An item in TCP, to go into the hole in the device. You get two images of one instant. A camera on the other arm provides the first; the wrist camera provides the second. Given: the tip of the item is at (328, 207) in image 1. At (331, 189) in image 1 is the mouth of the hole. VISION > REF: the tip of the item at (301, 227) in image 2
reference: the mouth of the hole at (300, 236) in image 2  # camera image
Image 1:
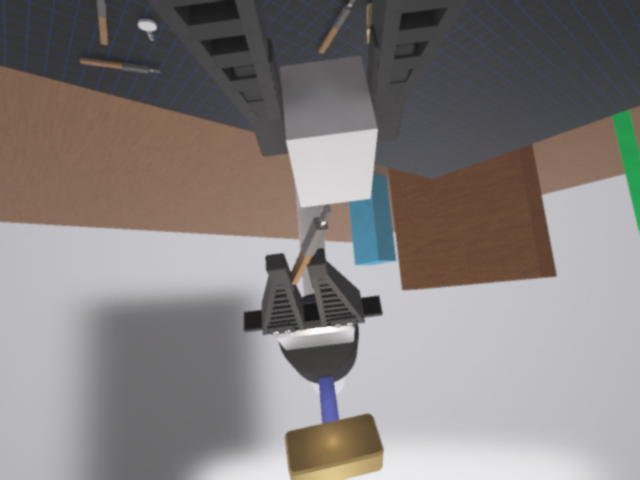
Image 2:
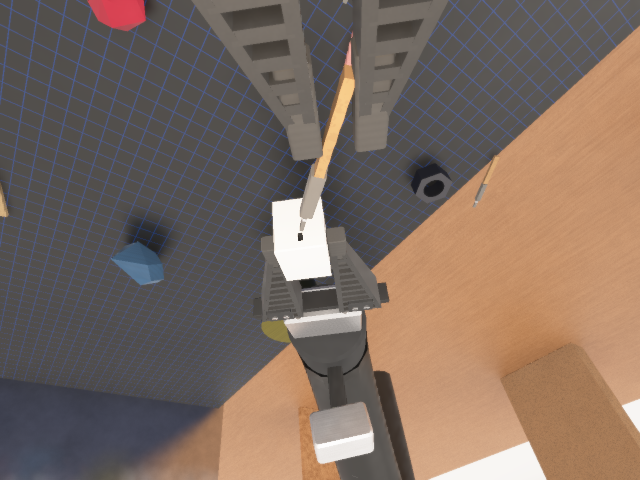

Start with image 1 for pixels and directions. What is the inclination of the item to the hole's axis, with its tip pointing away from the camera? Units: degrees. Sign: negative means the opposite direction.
+0.6
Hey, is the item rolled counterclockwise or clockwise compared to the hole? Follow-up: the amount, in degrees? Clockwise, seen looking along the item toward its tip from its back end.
Hard to tell from this view: probably between 30.0 deg clockwise and 2.0 deg clockwise. I'd look again from closer, or from another side.
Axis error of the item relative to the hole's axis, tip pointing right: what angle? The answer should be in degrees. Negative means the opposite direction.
+17.4
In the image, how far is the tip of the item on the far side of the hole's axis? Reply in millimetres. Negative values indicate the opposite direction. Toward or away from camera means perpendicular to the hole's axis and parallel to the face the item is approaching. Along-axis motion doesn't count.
-1
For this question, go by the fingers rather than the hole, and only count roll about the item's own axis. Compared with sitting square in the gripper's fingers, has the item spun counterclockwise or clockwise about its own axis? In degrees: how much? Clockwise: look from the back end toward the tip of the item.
Unclear from this view: probably between 12.0 deg clockwise and 16.0 deg counterclockwise. I'd look again from closer, or from another side.
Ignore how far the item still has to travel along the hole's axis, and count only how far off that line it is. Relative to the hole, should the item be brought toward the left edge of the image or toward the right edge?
It should be brought toward the right edge.
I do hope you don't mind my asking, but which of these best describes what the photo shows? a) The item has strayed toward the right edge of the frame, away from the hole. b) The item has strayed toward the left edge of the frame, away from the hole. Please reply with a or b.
b
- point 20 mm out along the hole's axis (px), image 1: (333, 217)
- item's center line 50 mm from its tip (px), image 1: (302, 260)
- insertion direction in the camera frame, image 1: [-0.07, -0.43, -0.90]
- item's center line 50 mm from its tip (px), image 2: (327, 145)
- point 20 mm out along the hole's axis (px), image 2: (293, 213)
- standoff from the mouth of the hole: 10 mm
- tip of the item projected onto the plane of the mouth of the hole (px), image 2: (304, 238)
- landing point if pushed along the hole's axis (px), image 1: (327, 193)
